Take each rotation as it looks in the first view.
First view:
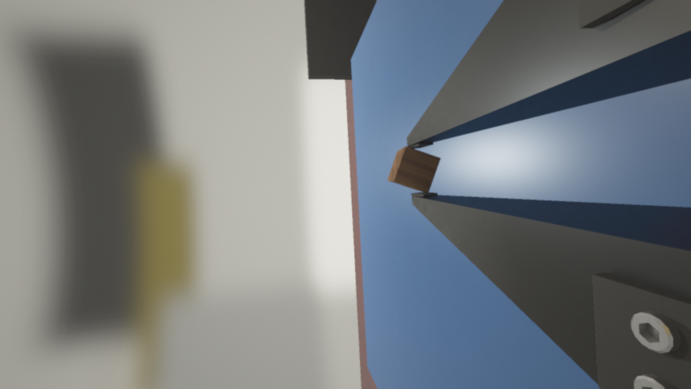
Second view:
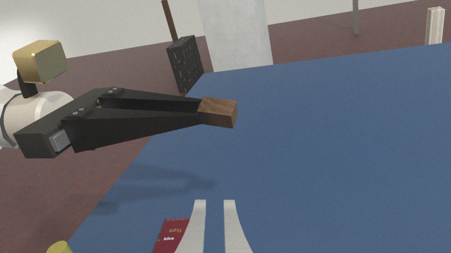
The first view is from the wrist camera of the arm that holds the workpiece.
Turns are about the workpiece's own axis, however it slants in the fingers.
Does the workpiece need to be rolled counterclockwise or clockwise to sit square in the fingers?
counterclockwise
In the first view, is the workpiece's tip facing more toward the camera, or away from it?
away
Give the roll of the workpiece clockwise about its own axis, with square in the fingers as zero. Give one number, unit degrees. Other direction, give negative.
+24.2
